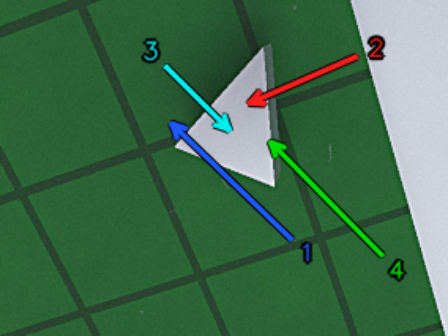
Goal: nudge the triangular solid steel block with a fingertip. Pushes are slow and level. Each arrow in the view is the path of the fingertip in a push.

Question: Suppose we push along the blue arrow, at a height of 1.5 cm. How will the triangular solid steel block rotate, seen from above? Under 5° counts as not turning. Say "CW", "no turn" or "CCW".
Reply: CW
